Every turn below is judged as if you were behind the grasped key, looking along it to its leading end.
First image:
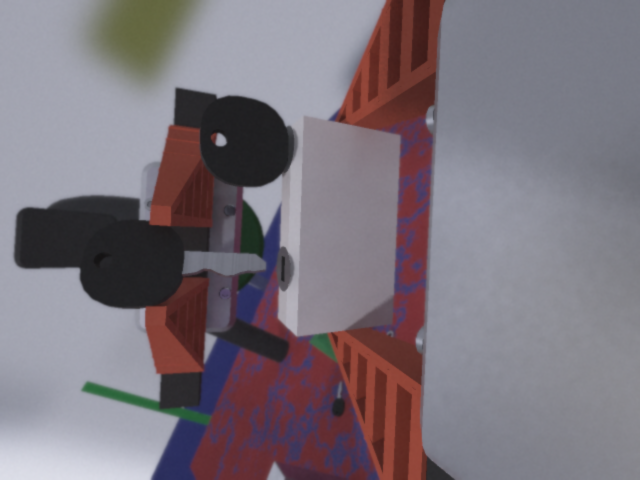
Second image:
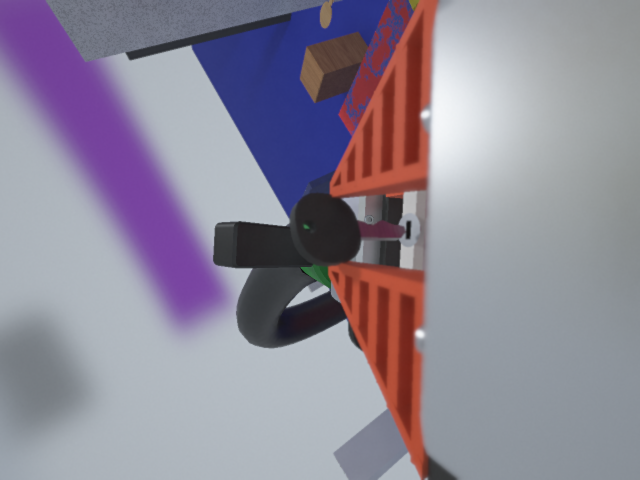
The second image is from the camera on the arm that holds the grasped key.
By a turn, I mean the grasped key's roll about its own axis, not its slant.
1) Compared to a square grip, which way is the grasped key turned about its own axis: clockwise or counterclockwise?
Counterclockwise

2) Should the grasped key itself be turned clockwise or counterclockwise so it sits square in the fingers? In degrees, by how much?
22 deg clockwise
